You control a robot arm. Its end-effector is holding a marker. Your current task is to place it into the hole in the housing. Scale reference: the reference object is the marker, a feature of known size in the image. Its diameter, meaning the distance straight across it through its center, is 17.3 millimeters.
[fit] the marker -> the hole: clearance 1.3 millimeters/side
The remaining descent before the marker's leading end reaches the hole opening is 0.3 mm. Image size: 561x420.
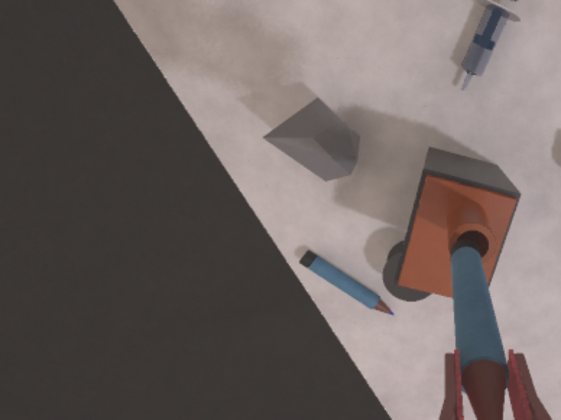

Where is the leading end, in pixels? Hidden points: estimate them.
(464, 251)

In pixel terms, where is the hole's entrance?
(472, 245)

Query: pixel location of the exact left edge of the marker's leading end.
(452, 254)

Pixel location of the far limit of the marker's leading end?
(466, 263)

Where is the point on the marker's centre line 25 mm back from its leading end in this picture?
(467, 272)

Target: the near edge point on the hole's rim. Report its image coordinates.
(469, 230)

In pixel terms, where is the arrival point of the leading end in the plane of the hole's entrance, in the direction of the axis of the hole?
(464, 251)

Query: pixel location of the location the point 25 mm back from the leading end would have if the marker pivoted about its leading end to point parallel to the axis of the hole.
(467, 272)

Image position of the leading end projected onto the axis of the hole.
(472, 245)

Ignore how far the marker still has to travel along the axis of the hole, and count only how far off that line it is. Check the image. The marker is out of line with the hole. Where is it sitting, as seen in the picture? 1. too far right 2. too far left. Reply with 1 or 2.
2

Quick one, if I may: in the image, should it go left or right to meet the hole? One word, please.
right

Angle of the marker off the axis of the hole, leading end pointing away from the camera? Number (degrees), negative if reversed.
0

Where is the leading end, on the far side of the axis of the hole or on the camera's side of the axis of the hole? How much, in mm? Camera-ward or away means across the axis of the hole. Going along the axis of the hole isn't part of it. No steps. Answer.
3 mm to the far side
